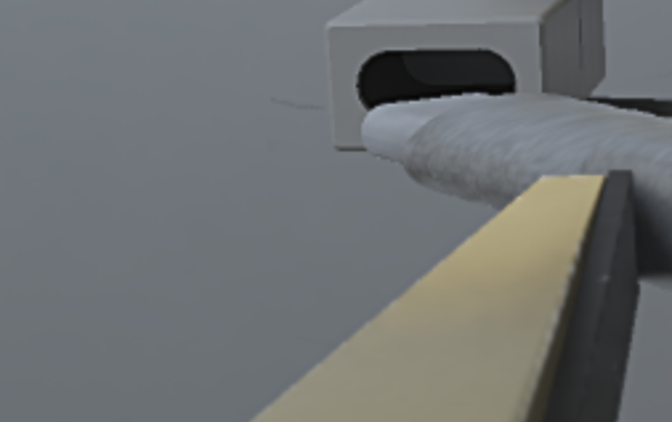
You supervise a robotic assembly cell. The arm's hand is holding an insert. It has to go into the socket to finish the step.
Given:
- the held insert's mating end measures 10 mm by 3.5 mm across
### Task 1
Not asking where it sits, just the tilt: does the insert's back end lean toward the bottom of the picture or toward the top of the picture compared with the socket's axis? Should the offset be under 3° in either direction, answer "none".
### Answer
up
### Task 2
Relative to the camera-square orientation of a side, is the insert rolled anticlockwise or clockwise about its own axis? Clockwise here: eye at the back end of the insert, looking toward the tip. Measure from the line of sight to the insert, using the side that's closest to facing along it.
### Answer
anticlockwise
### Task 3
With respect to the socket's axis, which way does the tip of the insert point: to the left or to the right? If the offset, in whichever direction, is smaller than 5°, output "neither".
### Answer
left
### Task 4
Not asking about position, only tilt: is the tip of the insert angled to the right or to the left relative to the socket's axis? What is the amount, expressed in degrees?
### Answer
left, 40°
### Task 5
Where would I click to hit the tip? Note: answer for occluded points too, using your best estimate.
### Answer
(428, 124)
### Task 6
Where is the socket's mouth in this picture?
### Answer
(436, 85)
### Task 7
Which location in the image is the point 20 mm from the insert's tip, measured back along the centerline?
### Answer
(576, 161)
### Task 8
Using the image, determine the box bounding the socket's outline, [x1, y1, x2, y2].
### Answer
[359, 51, 513, 119]
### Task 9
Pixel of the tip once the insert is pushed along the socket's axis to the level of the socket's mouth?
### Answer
(468, 88)
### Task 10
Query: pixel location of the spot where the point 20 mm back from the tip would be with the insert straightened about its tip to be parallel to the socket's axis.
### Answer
(336, 206)
